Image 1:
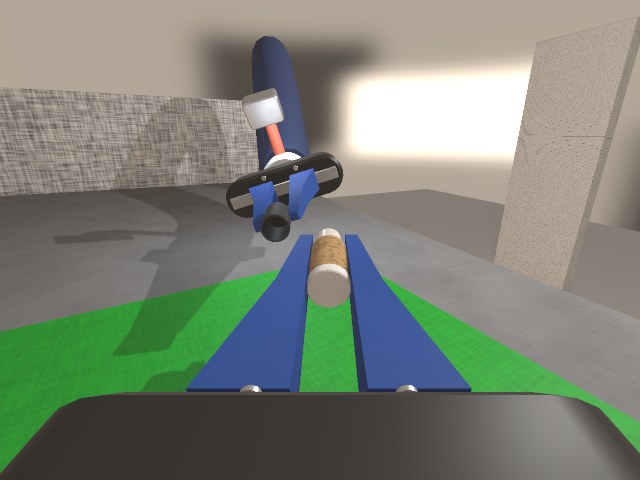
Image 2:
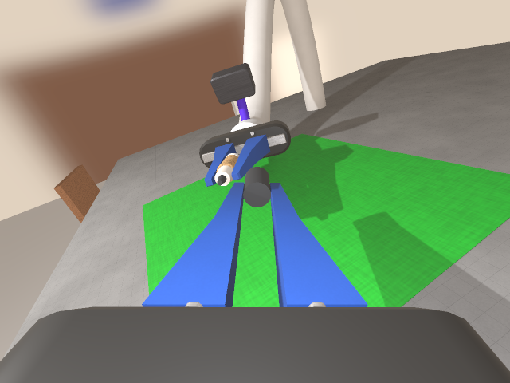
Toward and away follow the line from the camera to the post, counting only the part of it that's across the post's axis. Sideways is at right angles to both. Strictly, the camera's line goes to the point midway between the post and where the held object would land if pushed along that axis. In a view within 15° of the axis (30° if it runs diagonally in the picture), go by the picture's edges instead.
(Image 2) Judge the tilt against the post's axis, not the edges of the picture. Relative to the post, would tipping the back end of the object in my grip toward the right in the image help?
No
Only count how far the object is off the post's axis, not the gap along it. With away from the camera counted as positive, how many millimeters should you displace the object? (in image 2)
22.5 mm
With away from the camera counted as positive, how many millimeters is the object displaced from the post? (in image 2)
-22.5 mm
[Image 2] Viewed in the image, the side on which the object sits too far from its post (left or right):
Right
